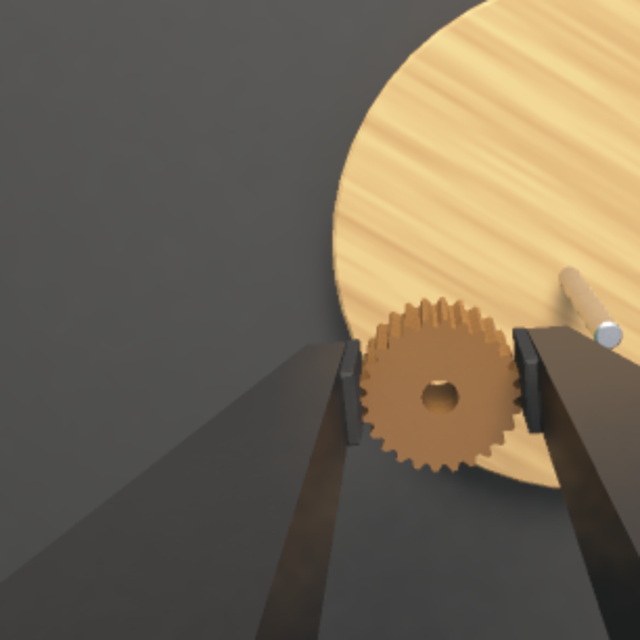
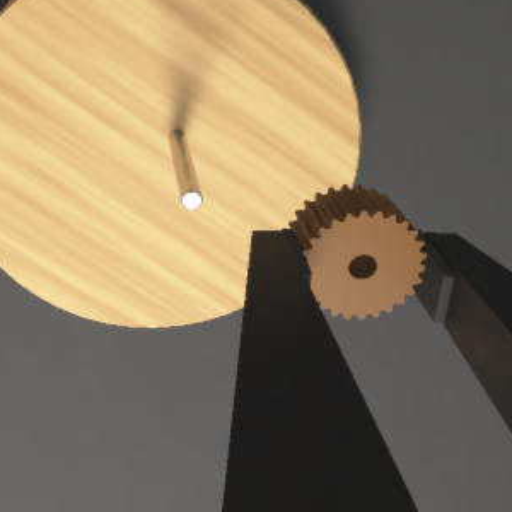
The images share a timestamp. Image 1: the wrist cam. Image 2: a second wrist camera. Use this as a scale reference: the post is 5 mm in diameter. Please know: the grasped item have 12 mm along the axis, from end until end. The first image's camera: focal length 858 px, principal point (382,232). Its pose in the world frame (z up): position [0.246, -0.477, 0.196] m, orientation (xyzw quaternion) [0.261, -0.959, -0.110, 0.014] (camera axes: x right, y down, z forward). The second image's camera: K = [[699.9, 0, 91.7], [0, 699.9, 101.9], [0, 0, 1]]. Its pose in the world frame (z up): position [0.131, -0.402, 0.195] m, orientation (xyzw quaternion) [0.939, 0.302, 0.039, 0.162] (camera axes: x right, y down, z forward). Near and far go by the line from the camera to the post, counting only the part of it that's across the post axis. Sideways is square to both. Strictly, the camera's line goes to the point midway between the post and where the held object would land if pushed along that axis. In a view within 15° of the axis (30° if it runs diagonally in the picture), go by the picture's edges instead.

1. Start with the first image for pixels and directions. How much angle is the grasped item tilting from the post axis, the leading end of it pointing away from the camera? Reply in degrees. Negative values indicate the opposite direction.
0
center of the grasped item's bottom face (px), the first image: (437,368)
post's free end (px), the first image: (608,336)
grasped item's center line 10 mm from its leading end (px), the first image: (439,393)
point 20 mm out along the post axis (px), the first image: (638,380)
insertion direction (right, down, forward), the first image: [0.03, -0.22, 0.98]
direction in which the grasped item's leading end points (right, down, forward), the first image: [0.03, -0.22, 0.98]
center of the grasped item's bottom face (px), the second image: (344,236)
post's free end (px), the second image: (192,200)
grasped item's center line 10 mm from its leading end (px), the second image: (360,262)
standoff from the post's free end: 13 mm
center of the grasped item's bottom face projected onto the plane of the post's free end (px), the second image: (326,208)
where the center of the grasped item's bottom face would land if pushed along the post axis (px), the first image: (435,341)
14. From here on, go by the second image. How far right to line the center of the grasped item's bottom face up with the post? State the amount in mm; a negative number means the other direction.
-27
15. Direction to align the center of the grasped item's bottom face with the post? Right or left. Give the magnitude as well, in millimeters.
27 mm left
